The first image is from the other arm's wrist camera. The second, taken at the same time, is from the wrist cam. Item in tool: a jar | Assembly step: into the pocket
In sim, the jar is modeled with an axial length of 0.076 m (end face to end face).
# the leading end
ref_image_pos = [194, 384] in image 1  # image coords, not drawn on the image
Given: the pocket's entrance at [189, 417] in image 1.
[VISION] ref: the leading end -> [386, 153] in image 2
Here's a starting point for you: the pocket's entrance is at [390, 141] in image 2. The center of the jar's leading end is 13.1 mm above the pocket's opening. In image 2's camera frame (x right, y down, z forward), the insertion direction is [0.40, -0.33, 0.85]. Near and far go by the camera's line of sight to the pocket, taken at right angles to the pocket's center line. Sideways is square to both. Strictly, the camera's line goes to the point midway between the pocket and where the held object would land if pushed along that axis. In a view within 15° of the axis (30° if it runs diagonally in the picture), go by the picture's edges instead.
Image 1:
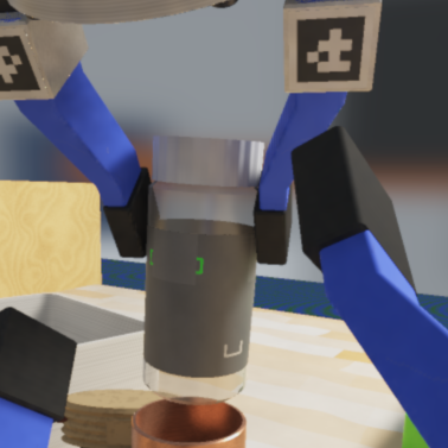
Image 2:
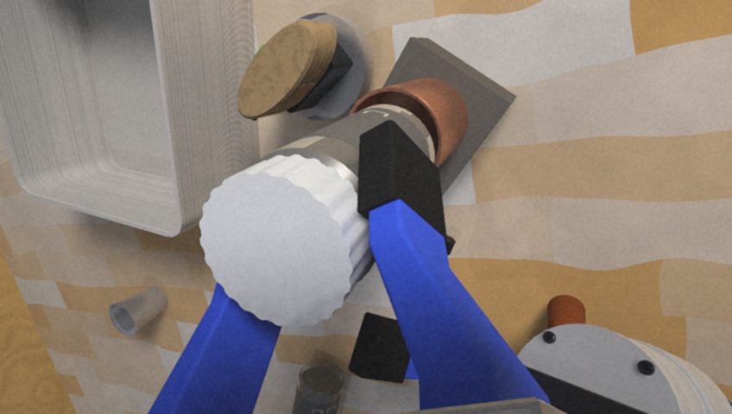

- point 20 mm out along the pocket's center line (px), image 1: [190, 360]
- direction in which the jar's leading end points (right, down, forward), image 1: [-0.06, 0.97, 0.25]
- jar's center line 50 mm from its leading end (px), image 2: [328, 205]
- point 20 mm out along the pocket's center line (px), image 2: [370, 152]
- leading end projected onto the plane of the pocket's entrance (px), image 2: [399, 145]
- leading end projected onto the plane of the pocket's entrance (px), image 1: [193, 422]
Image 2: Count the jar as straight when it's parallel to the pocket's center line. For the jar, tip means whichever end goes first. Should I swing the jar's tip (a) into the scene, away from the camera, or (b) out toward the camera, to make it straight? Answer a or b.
b
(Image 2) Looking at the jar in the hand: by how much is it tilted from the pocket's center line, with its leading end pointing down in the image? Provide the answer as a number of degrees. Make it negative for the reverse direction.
-3
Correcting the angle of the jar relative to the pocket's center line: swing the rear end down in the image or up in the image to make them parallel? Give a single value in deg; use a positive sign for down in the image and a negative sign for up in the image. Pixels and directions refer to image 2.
-3
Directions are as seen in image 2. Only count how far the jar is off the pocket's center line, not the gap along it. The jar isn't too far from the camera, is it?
No, it isn't.
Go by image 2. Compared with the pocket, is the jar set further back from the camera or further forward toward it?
Further forward
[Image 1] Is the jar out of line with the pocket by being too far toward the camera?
Yes
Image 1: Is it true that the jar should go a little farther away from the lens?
Yes
